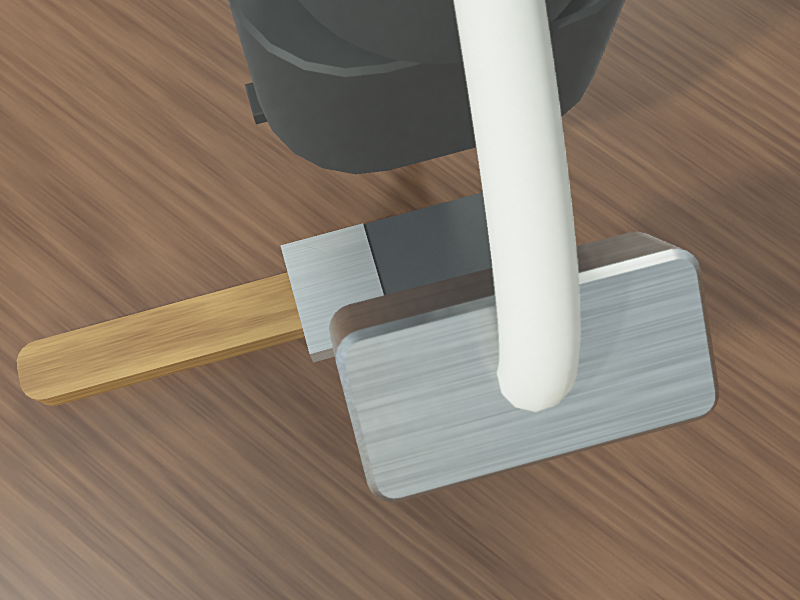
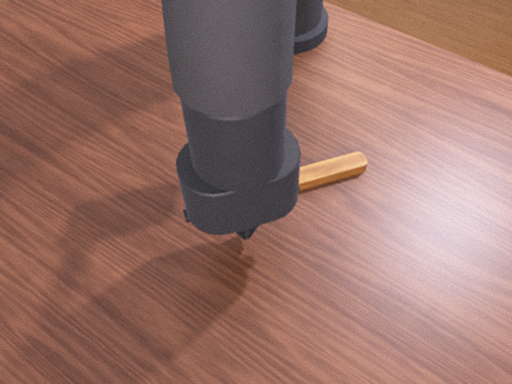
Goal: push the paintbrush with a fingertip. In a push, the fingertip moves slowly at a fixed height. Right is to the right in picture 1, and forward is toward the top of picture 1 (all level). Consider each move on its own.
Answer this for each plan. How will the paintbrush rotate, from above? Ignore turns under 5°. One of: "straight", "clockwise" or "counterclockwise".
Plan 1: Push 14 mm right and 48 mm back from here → clockwise
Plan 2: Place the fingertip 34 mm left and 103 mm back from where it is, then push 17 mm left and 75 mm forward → clockwise
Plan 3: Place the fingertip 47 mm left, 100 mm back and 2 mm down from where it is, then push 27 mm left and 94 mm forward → clockwise
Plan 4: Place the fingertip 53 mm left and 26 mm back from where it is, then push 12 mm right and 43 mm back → counterclockwise
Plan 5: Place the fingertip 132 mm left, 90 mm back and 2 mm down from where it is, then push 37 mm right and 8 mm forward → straight
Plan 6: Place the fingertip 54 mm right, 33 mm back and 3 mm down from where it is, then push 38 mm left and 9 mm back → straight
